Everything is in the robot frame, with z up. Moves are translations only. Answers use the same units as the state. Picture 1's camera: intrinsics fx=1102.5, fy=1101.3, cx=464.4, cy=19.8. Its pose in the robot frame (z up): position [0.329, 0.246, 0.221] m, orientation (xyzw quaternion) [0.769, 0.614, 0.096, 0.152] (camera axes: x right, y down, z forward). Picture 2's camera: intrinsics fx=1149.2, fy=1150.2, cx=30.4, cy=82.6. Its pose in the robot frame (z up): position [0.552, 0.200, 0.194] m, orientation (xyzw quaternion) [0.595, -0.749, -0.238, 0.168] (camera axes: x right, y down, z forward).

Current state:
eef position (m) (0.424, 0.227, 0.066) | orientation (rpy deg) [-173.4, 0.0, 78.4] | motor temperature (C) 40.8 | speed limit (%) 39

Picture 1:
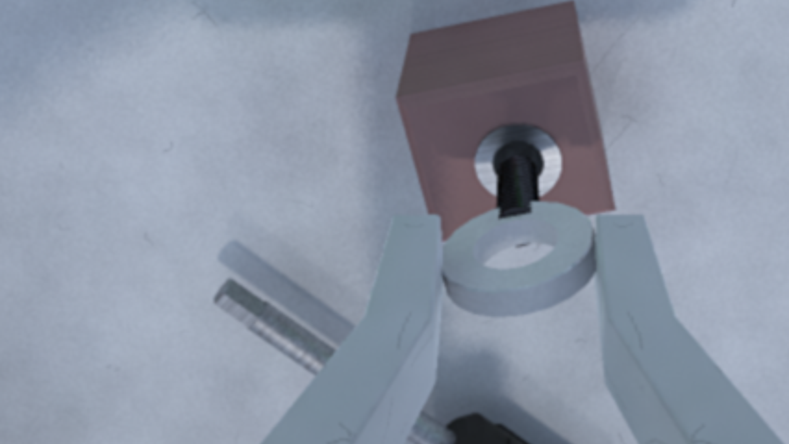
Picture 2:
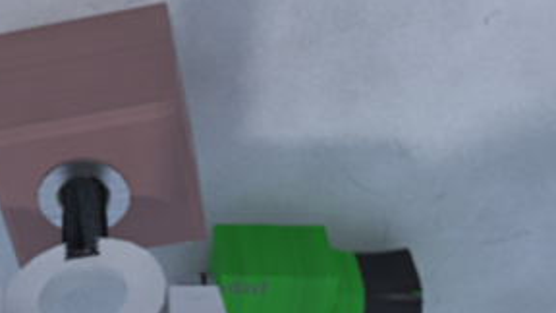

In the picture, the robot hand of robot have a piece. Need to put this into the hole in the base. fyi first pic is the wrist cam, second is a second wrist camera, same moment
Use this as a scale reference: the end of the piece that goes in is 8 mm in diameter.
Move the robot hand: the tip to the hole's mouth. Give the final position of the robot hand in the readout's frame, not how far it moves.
(0.422, 0.227, 0.066)
